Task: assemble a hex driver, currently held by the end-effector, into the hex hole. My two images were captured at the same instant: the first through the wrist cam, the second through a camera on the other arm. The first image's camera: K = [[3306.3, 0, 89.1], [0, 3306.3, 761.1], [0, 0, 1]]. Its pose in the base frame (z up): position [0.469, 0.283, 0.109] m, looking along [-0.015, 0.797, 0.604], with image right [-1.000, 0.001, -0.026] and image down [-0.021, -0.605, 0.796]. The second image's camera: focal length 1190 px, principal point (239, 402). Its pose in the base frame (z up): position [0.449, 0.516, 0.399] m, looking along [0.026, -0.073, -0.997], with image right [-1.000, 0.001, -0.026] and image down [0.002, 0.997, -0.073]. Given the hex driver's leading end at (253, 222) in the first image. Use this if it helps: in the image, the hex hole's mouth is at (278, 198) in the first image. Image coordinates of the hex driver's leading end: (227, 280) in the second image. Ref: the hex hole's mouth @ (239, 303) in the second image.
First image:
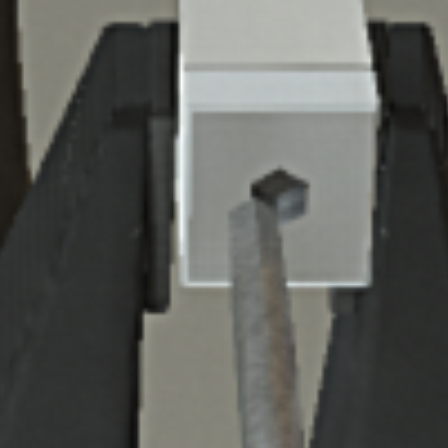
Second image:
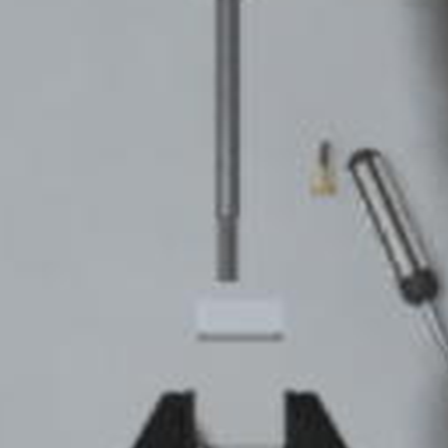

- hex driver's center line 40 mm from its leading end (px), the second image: (228, 34)
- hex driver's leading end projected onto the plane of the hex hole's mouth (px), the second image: (227, 303)
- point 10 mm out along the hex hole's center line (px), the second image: (239, 240)
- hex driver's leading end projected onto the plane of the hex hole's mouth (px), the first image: (251, 198)
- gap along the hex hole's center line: 4 mm
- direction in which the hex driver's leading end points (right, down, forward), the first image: [0.00, -0.59, 0.81]
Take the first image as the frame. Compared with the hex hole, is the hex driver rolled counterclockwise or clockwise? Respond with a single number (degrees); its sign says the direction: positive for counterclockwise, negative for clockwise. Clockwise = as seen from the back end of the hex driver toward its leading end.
0
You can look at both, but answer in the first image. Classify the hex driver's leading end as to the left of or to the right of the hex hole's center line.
left
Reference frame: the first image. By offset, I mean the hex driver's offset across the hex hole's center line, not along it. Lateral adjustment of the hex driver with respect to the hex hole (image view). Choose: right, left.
Right
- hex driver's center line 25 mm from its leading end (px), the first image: (269, 407)
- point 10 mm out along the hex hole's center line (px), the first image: (285, 266)
